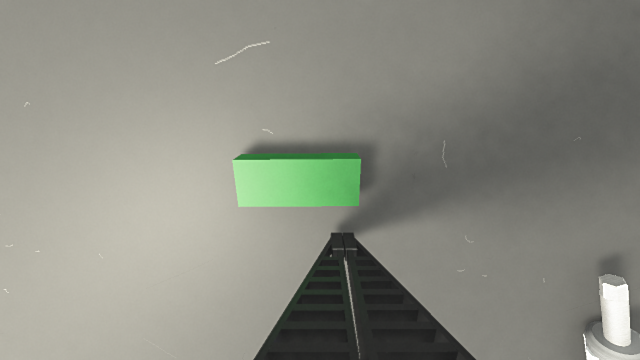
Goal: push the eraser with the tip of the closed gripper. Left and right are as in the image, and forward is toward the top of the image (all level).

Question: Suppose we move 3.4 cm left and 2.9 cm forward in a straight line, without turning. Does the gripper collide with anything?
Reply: Yes.
